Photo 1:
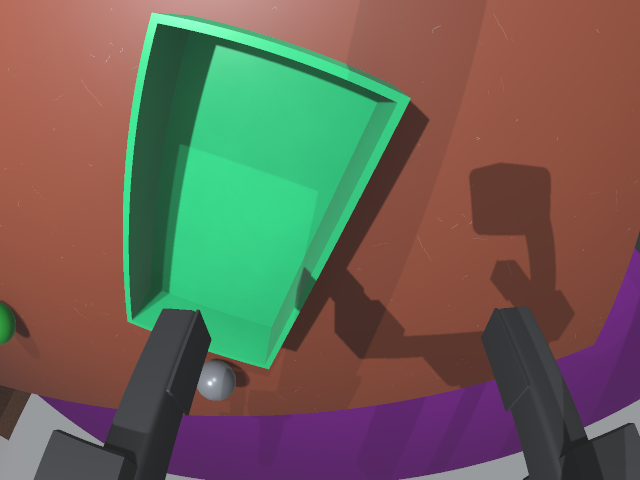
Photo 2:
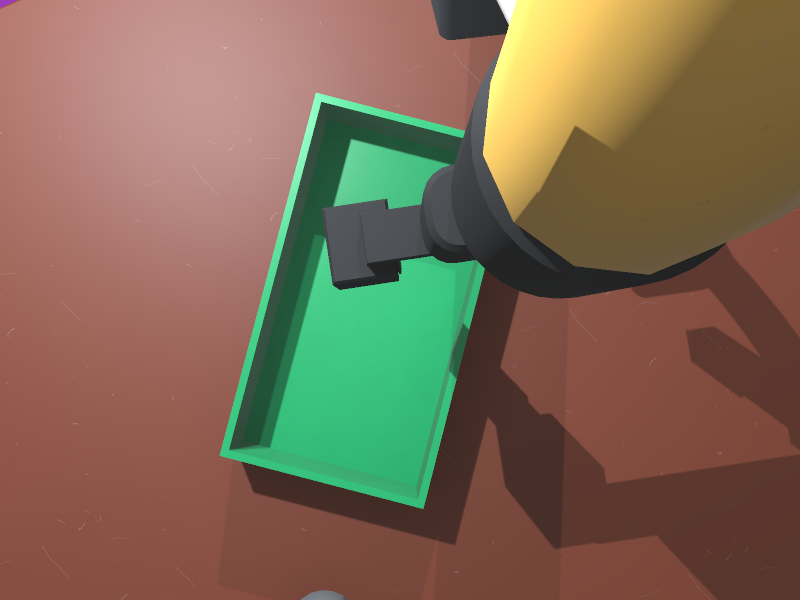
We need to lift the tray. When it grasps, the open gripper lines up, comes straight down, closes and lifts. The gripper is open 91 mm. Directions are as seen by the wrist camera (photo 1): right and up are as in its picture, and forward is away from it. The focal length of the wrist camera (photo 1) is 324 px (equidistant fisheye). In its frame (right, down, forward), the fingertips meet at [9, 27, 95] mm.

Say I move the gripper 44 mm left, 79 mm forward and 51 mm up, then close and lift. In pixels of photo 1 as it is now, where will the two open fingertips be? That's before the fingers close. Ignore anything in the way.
[181, 199] and [338, 195]

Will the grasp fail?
Yes

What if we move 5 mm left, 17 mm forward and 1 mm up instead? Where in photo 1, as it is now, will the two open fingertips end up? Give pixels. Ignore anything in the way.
[208, 309] and [453, 309]

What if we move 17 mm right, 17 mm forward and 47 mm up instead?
[265, 184] and [504, 187]
